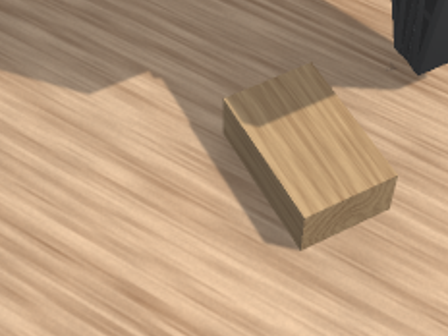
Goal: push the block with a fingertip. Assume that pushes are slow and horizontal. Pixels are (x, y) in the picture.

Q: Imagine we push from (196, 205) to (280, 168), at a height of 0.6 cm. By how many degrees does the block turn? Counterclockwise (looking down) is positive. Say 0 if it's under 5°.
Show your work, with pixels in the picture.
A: In the picture, it goes mostly right.
The center of mass is at (306, 153).
The push's line passes through the center of mass.
Pushing right, through the center of mass, slides it with almost no turn.
Answer: 0
